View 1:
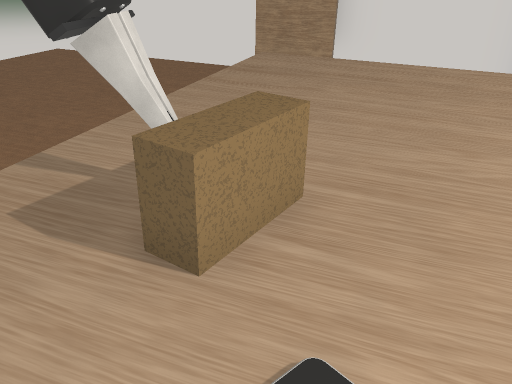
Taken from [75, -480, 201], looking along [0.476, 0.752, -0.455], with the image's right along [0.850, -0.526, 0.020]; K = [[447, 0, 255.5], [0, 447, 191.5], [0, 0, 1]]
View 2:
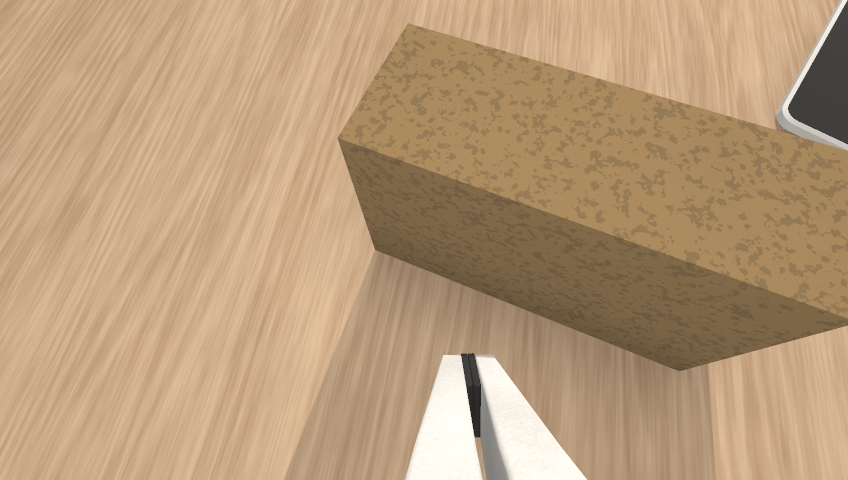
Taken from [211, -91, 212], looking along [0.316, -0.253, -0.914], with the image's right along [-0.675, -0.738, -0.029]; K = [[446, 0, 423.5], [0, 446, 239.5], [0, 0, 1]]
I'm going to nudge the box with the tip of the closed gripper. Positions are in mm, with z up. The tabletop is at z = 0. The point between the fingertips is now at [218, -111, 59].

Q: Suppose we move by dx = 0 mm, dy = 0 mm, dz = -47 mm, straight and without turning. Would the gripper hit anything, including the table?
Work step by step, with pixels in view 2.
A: Path of the gripper's tip: [467, 376] to [460, 390]
Height above the table: 59 mm to 11 mm
Nothing is in the way.
Answer: No
